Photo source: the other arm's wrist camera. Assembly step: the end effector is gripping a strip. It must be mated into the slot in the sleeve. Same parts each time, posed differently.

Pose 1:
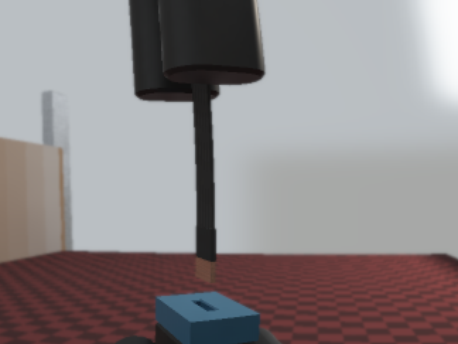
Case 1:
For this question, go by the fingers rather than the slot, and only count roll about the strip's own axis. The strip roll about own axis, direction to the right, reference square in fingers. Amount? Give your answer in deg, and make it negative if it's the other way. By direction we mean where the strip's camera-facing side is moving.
0

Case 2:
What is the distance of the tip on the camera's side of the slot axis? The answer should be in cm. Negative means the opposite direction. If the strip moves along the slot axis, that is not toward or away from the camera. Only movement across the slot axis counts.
0.00

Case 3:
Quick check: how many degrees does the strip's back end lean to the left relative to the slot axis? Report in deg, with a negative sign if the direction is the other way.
0

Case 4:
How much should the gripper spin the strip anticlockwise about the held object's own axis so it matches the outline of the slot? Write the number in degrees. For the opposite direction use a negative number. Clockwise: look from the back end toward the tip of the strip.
0

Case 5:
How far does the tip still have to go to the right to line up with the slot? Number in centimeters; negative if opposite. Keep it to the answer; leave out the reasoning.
0.00

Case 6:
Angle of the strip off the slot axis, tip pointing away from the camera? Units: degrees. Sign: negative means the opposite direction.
0
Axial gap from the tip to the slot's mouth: 0.50 cm

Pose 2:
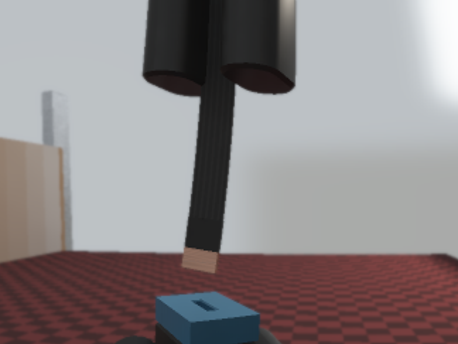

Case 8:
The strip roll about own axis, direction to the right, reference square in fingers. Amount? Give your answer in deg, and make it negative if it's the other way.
5

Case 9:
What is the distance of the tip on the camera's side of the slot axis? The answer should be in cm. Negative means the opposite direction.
-0.15

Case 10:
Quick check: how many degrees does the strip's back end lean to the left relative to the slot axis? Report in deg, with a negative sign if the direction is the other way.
-8

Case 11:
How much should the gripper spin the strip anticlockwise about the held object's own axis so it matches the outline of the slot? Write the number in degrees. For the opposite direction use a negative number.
-41

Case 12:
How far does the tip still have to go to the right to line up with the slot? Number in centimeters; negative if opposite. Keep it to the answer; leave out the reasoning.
0.12

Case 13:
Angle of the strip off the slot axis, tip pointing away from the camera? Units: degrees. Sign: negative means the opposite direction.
-3
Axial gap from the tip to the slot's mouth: 0.66 cm

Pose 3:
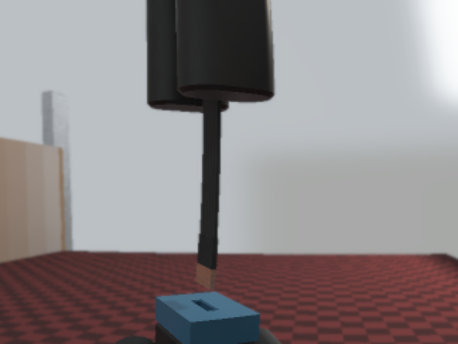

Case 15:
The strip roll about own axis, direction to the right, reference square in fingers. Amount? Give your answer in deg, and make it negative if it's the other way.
0

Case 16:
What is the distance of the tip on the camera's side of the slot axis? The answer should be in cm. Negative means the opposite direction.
-0.46

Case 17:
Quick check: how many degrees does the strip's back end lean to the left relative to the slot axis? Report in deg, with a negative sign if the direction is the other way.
-3

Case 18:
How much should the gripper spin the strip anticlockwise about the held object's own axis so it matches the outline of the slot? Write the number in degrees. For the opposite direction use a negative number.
0

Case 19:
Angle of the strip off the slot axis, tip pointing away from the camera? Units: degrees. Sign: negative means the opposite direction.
1
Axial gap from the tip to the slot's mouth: 0.29 cm

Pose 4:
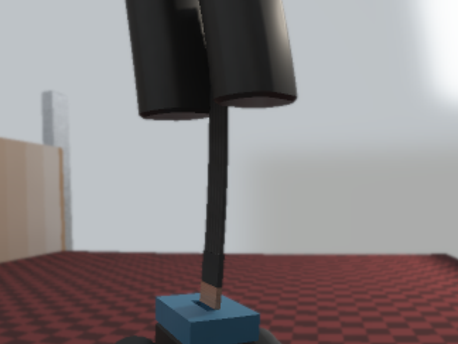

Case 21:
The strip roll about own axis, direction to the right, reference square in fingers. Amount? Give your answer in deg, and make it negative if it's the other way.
-29

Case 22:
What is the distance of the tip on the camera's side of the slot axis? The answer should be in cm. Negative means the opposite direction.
0.19

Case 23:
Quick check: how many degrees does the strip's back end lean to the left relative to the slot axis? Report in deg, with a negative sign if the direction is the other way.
-3

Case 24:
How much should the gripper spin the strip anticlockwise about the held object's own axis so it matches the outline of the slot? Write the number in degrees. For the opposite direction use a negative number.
0

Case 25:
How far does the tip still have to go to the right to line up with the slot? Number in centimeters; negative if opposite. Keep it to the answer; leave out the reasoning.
-0.10

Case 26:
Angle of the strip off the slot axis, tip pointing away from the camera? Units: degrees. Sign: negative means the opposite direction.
-2
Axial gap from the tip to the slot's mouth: 0.05 cm
